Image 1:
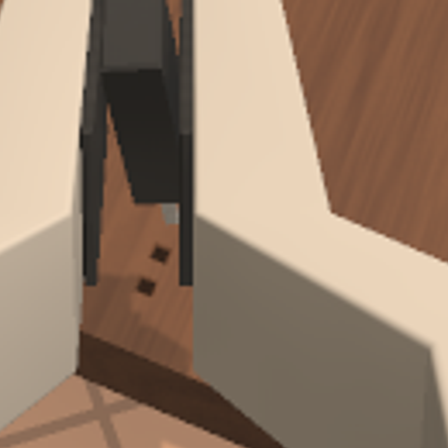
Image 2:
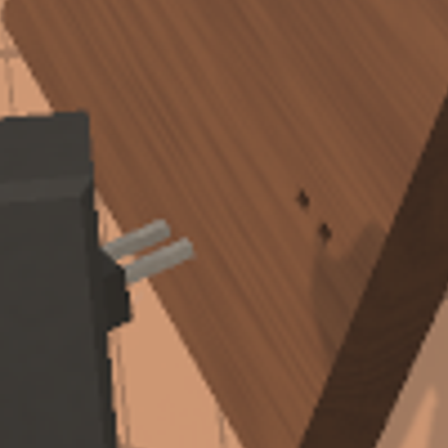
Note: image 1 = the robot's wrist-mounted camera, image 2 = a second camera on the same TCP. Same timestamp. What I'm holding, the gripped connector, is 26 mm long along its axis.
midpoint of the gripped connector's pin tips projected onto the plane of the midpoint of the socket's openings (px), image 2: (311, 216)

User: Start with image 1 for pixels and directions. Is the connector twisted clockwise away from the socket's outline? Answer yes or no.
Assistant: No

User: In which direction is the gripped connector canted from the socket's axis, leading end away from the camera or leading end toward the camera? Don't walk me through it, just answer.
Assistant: away

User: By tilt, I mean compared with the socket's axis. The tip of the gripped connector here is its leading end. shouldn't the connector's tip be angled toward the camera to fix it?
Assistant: yes

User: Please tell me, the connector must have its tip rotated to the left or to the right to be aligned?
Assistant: To the left.

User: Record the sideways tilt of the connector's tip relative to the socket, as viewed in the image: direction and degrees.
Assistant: Right, 14°
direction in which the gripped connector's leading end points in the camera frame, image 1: [0.11, 0.66, 0.75]
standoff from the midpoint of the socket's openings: 11.5 mm
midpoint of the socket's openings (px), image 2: (312, 217)
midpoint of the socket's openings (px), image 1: (153, 269)
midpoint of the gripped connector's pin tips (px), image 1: (172, 200)
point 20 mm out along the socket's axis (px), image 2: (74, 254)
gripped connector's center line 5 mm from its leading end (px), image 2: (119, 263)
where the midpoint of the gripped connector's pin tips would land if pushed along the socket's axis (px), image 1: (153, 268)
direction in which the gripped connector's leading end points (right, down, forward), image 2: [0.88, -0.35, 0.31]
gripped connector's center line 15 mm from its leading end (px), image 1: (149, 103)
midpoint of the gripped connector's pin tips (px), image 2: (177, 237)

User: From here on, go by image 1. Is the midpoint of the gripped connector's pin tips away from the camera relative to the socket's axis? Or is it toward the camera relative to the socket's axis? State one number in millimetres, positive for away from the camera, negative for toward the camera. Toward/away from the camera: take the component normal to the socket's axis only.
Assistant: 0.1

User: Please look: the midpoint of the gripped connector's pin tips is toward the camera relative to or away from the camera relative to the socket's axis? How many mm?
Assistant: away, 0.1 mm
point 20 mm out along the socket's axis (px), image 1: (187, 145)

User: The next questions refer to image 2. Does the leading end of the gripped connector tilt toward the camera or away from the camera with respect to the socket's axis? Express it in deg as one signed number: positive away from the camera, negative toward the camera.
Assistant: -6

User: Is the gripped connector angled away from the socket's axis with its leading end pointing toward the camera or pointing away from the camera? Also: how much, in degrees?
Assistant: toward, 6°
